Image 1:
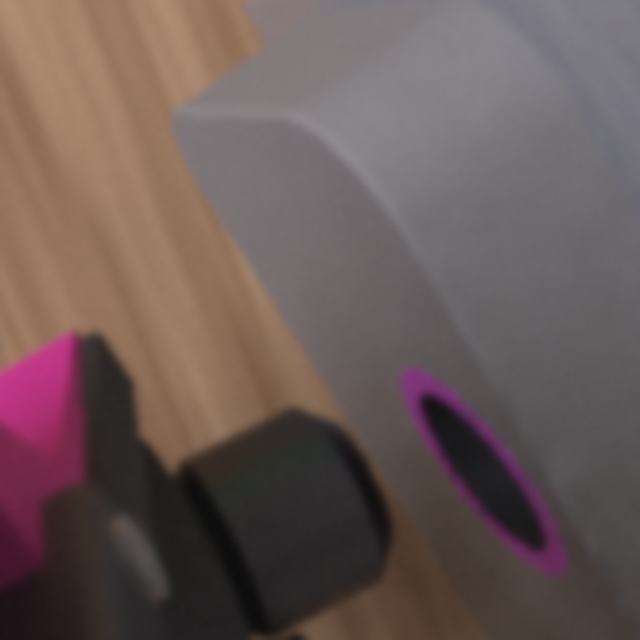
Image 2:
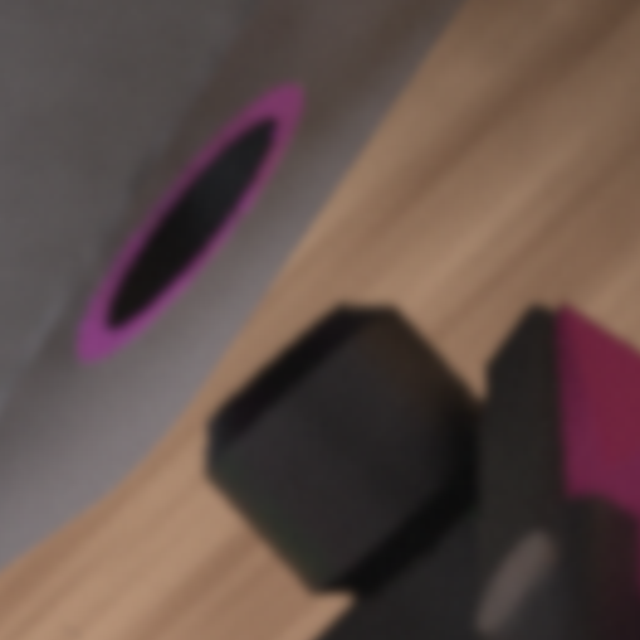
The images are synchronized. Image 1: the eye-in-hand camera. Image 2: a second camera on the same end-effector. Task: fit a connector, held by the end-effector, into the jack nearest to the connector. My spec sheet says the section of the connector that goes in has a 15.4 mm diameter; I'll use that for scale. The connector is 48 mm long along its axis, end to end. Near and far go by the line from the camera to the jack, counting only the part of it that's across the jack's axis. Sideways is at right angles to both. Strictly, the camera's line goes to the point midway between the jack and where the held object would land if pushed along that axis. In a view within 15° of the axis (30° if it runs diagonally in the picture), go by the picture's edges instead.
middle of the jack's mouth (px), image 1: x=482, y=473
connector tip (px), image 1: x=359, y=482
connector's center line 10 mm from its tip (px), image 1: x=243, y=540
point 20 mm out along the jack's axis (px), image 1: x=275, y=631
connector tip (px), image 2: x=273, y=361
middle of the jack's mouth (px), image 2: x=192, y=224
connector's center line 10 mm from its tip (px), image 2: x=388, y=487
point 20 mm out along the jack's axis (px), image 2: x=467, y=437
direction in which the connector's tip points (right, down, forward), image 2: [-0.67, -0.73, 0.10]
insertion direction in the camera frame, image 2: [-0.79, -0.59, 0.15]
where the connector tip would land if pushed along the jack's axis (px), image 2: x=167, y=278
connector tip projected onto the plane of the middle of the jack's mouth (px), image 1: x=441, y=419
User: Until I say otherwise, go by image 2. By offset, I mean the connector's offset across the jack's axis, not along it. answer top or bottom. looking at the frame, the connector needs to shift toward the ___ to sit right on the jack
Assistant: top
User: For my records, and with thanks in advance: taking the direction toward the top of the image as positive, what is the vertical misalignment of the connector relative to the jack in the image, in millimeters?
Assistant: -3 mm
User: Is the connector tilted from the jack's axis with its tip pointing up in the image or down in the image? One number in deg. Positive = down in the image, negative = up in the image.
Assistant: -10
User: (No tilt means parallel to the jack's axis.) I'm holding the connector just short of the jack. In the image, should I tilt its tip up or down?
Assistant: Down
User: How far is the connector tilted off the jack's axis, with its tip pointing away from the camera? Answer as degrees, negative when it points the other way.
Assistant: -4
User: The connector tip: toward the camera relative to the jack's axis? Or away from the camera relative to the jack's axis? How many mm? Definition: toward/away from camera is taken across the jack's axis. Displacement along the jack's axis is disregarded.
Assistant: 4 mm away
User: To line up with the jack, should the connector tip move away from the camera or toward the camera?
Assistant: toward
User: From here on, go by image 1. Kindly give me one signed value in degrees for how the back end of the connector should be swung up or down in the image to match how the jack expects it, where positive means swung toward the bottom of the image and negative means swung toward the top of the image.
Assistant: +10°
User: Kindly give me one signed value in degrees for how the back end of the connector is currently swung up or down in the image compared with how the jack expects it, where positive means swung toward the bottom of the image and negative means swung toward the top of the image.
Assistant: -10°
